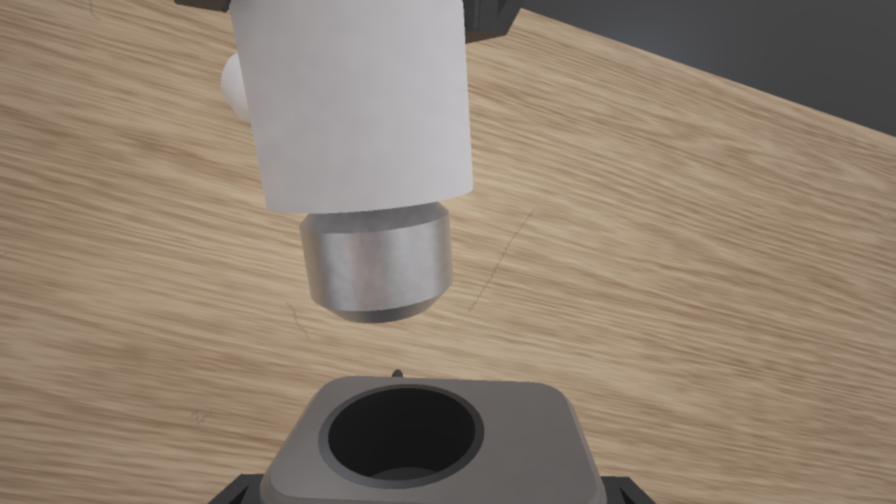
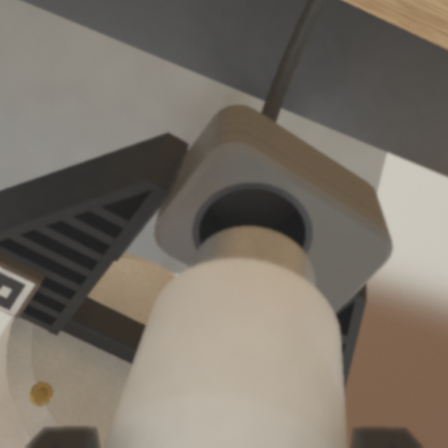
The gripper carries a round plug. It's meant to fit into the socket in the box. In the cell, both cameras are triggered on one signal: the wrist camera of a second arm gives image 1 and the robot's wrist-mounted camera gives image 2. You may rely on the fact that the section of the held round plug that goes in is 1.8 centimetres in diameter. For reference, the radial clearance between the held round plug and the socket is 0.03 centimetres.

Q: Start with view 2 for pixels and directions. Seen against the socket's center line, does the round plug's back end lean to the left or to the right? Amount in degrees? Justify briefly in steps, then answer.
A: Tip at (253, 268)
20 mm back along its center line: (238, 374)
If it were straight, that would be at (251, 379)
The difference has a component of 13.4 px to the left
At about 8.57 px/mm, that's 13.4 / 8.57 = 1.6 mm
Its back end leans asin(1.6 / 20) = 5° that way, so its tip points to the right
So: Left, 5°
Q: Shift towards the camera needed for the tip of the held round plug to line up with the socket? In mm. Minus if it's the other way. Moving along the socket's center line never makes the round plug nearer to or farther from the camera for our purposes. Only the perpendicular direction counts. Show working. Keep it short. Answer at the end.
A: View 2: tip at (253, 268), socket at (252, 234)
View 1: tip at (385, 303), socket at (402, 427)
Let g be the gap along the axis, d the offset away from view 2's camera, and s the offset to the right in view 2
s ≈ 0.3 mm
In view 2 it looks 4.9 mm out along the axis: 0.59 g + 0.81 d = 4.9
In view 1 it looks 15.1 mm out along the axis: 0.81 g - 0.53 d + 0.25 s = 15.1
Solving: g = 15.2 mm, d = -5.1 mm
So: -5.1
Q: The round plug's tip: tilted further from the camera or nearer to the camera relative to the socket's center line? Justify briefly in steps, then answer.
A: Tip at (253, 268)
20 mm back along its center line: (238, 374)
If it were straight, that would be at (251, 379)
The difference has a component of 3.8 px nearer to the camera
At about 6.17 px/mm, that's 3.8 / 6.17 = 0.6 mm
Its back end leans asin(0.6 / 20) = 2° that way, so its tip points further from the camera
So: Further
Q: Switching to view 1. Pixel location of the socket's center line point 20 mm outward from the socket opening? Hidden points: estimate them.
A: (400, 278)
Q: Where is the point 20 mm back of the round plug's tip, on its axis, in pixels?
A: (367, 143)
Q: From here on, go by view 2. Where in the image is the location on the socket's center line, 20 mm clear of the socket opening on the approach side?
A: (250, 317)
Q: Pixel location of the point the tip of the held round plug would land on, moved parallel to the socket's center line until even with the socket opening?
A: (254, 209)
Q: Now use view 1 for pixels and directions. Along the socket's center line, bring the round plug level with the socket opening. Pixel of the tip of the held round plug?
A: (388, 406)
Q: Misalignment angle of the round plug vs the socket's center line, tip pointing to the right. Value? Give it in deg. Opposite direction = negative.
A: 5
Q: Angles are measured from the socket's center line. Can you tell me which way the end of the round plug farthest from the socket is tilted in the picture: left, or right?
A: Left
